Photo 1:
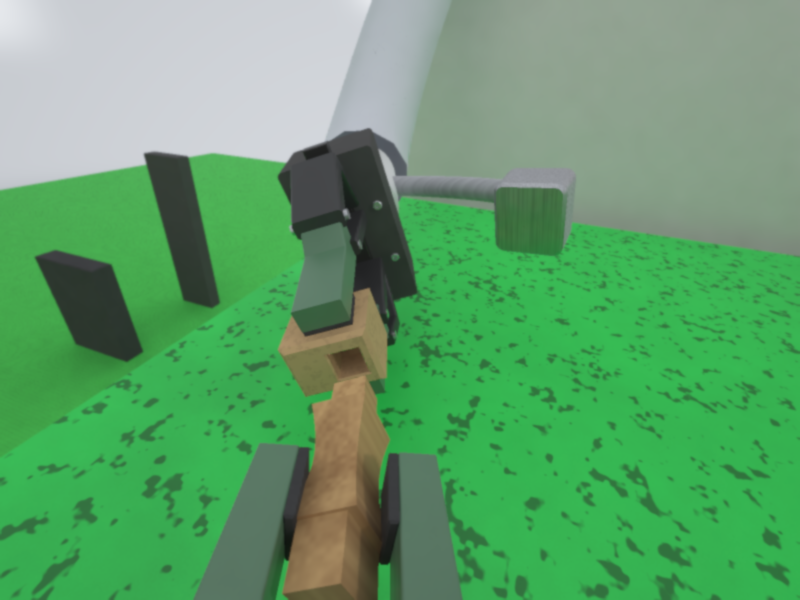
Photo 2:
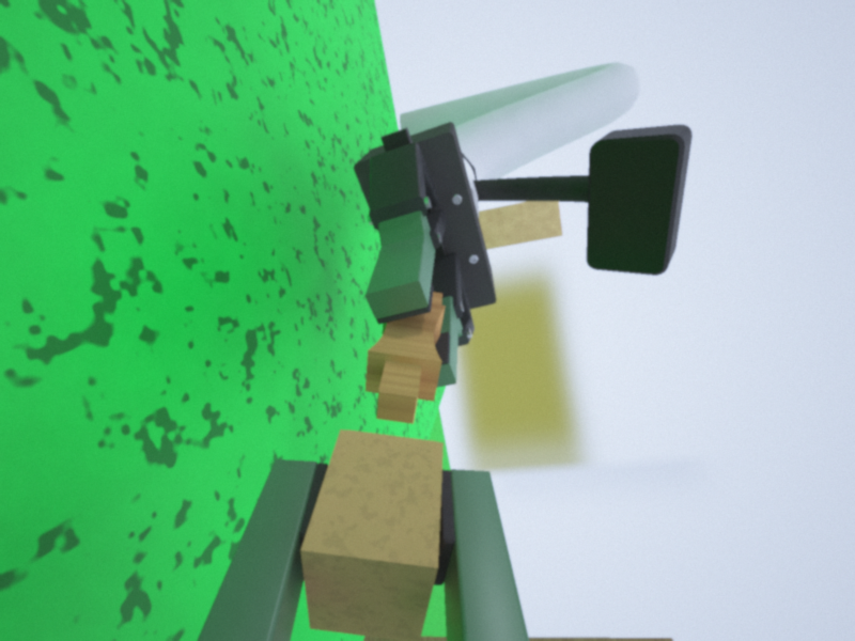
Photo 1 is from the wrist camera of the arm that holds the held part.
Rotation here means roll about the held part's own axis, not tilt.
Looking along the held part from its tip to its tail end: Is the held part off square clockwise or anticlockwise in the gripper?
clockwise
